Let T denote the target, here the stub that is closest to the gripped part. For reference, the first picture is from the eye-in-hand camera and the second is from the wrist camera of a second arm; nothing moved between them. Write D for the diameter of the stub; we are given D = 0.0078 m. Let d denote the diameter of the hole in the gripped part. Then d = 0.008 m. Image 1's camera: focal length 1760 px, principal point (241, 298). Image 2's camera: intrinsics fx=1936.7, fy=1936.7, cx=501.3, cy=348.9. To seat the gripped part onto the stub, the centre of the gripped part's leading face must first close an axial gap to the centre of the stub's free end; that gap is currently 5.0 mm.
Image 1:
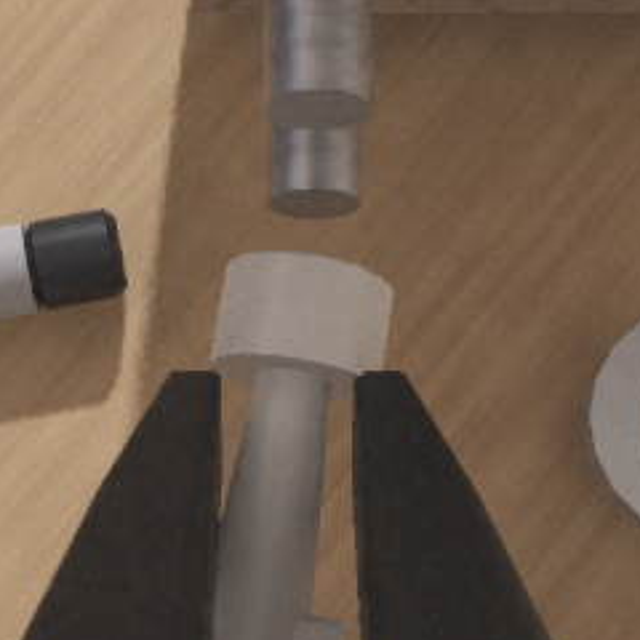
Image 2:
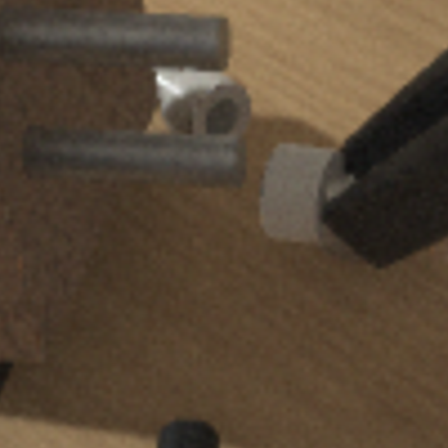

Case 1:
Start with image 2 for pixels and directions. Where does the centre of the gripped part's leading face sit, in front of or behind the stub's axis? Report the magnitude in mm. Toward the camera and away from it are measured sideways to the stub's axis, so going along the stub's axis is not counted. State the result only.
2 mm behind
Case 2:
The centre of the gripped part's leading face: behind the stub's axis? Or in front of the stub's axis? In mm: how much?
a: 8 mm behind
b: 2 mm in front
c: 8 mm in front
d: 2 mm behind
d
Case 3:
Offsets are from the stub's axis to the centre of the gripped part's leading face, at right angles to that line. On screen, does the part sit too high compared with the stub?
No
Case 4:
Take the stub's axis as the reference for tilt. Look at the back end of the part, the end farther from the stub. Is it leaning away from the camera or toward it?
Toward it
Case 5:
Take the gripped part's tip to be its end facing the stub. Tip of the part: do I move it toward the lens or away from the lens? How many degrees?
Toward the lens, 7°
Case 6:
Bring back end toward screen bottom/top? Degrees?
Toward screen top, 6°
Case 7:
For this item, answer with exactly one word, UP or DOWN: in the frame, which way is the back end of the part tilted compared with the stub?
DOWN
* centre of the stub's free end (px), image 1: (314, 204)
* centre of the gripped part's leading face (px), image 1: (310, 277)
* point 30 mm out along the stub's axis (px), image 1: (315, 566)
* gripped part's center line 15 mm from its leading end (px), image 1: (282, 450)
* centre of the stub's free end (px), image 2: (240, 162)
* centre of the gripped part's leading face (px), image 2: (276, 190)
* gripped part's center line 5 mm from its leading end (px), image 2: (308, 195)
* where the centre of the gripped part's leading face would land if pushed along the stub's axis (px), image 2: (243, 188)
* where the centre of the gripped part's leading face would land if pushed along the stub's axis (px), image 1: (310, 221)
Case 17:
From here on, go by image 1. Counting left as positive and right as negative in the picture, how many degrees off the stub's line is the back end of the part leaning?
9°
